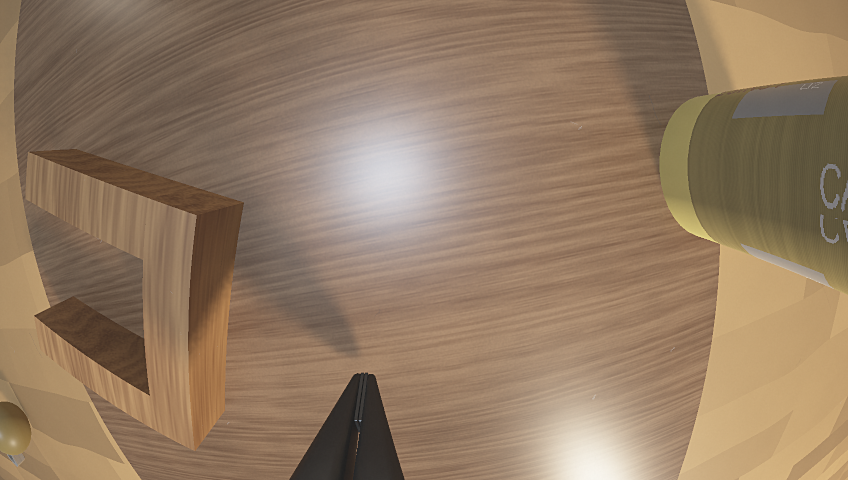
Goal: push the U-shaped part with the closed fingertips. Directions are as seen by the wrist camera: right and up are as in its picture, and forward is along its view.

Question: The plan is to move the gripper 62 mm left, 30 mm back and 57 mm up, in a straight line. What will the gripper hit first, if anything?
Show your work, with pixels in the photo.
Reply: Path of the gripper's tip: (366, 379) to (132, 192)
Height above the table: 7 mm to 25 mm
After 54 mm, a finger hits the U-shaped part at (190, 279).
Answer: The U-shaped part
